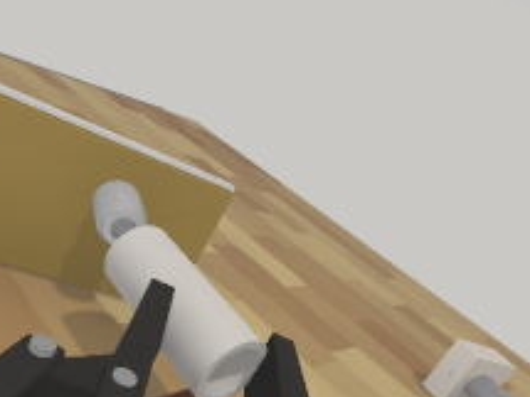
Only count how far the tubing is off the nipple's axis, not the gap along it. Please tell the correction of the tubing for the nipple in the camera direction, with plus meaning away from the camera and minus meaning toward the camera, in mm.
-4.3 mm

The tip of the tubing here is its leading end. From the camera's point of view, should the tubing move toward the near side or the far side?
Toward the near side.

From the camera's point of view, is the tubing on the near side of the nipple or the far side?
The far side.

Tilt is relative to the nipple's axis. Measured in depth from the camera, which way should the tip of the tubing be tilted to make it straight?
Away from the camera

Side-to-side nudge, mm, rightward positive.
-2.0 mm

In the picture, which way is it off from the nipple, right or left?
right

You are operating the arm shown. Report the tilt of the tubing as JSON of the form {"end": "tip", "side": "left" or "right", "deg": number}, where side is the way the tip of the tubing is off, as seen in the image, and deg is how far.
{"end": "tip", "side": "left", "deg": 17}

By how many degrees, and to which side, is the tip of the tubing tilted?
17° to the left
